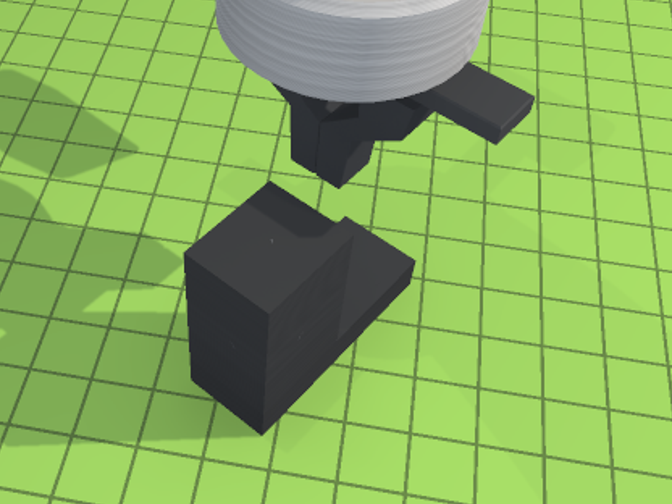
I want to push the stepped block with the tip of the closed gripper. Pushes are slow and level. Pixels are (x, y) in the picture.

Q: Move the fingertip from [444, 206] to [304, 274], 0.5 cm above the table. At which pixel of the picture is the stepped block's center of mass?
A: [281, 307]

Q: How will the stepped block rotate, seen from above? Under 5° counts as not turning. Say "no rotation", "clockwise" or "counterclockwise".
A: counterclockwise
